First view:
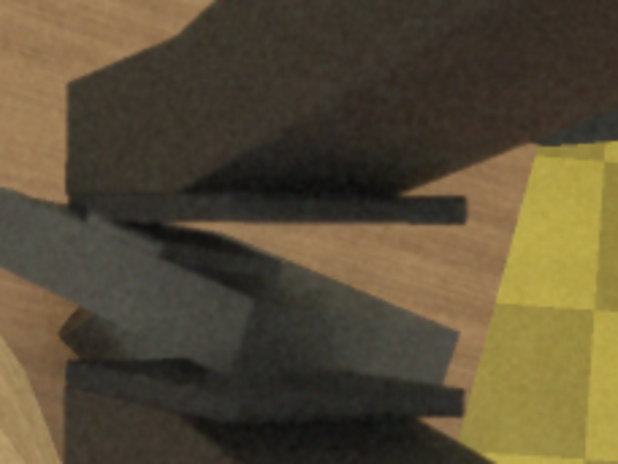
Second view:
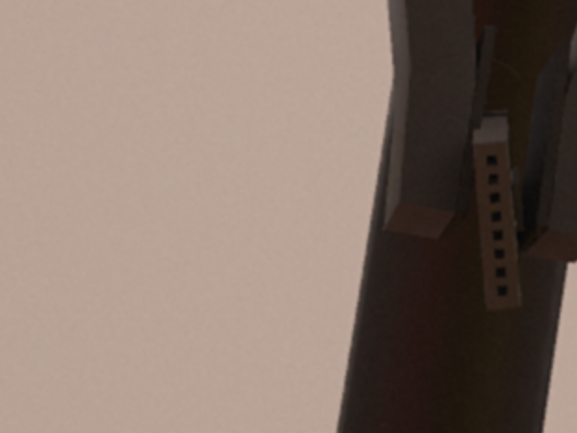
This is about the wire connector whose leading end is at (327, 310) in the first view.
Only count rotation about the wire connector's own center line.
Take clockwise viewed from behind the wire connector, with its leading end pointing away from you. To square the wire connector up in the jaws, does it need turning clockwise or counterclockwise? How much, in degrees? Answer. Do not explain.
counterclockwise, 17°
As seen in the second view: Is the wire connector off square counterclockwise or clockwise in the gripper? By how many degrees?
counterclockwise, 17°
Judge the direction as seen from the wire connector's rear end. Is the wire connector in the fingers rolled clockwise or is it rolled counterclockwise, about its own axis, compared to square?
clockwise
